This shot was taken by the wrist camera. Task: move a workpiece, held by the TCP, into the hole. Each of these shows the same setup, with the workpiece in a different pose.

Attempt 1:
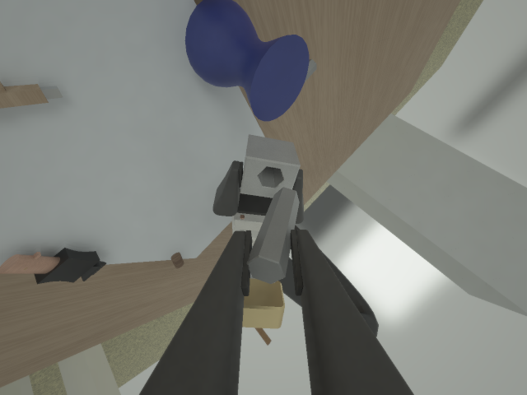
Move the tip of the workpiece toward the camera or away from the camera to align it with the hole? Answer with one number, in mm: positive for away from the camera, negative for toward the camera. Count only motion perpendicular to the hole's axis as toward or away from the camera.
-3
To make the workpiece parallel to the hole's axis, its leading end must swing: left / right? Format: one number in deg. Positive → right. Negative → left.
-14
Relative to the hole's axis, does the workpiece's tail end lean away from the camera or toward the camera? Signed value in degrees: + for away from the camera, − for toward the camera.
-9
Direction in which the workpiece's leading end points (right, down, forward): [0.24, -0.49, 0.84]
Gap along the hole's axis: 21 mm

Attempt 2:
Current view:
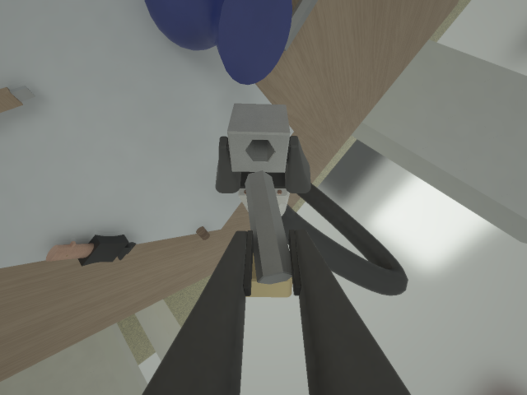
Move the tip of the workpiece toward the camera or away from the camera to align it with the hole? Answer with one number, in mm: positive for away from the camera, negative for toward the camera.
-6
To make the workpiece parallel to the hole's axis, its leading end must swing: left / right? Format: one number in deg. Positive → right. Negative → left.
+9
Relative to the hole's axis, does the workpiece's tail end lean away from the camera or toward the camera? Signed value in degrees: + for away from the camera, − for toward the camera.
+4
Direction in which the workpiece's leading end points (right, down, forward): [-0.15, -0.78, 0.61]
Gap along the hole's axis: 21 mm
